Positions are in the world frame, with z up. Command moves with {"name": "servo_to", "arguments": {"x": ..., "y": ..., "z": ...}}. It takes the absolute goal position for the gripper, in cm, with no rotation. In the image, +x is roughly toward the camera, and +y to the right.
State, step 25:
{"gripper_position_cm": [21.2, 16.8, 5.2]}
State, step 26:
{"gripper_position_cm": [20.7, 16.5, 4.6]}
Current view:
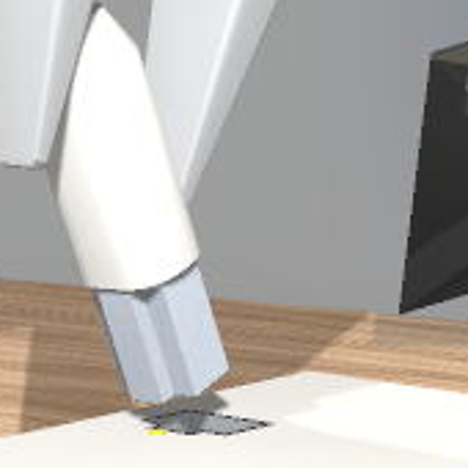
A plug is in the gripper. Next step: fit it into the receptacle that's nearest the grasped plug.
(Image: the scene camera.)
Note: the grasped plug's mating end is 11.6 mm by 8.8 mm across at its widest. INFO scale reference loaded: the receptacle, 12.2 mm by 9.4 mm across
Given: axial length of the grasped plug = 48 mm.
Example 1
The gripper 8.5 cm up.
{"name": "servo_to", "arguments": {"x": 20.7, "y": 16.5, "z": 13.1}}
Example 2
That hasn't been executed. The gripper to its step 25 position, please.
{"name": "servo_to", "arguments": {"x": 21.2, "y": 16.8, "z": 5.2}}
